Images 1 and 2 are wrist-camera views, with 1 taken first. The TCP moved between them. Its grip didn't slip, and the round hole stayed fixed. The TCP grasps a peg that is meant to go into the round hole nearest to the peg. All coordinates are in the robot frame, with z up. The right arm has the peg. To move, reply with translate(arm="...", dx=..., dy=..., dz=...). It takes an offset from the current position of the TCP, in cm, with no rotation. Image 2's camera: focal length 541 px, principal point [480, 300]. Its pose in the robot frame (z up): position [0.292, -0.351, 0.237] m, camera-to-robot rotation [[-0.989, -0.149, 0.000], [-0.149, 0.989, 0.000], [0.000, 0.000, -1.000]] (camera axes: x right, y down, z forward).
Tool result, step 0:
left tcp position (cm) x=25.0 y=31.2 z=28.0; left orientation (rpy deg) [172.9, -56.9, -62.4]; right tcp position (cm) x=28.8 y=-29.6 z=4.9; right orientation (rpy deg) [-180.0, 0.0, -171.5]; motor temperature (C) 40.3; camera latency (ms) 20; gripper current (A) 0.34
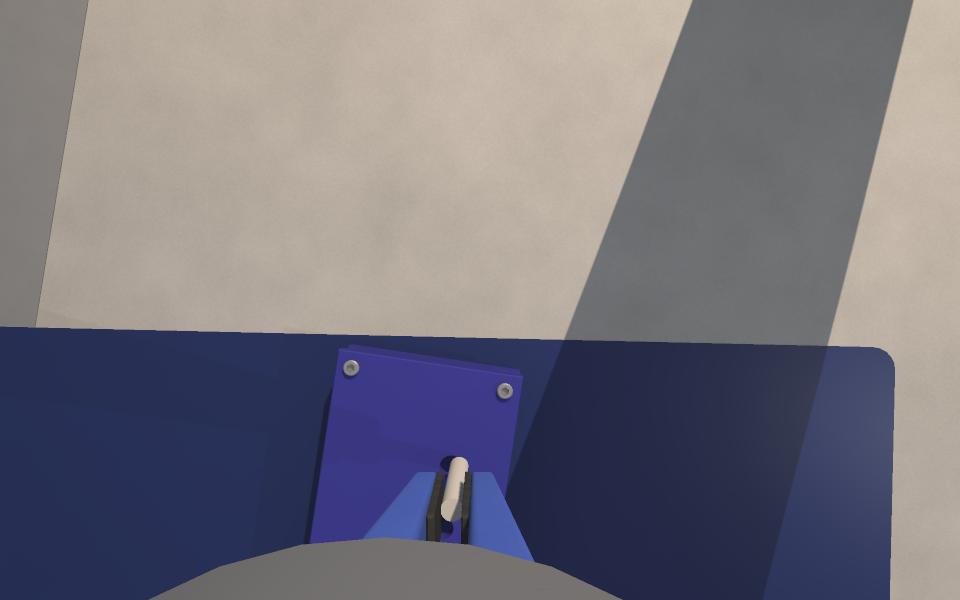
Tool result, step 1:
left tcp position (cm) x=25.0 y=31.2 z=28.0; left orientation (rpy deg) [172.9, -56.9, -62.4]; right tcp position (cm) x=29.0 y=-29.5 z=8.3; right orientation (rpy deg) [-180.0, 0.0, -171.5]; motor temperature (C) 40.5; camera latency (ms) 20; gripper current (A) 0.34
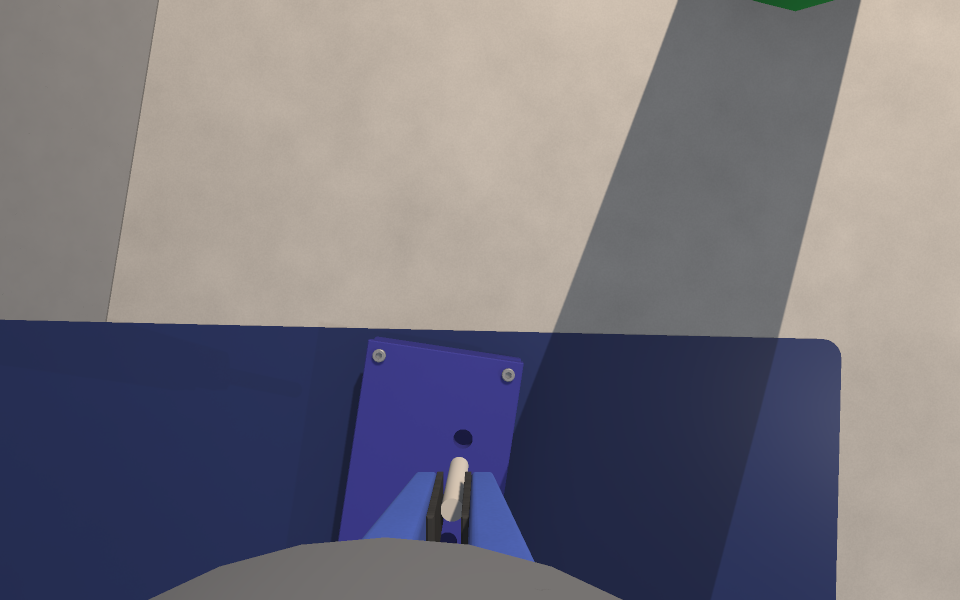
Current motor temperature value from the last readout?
40.5 C

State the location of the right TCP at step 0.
x=28.8 y=-29.6 z=4.9
